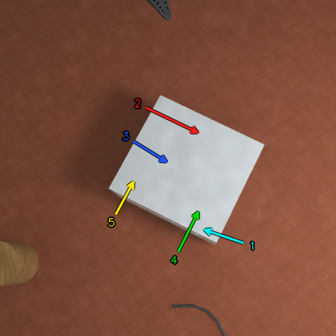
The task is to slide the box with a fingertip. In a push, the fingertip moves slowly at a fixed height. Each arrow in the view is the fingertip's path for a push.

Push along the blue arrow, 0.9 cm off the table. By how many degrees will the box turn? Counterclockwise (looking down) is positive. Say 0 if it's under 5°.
0

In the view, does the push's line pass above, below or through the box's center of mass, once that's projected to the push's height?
Through it

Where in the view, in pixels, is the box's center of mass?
(188, 172)

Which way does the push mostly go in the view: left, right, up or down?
right

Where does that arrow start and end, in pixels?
From (134, 141) to (166, 161)
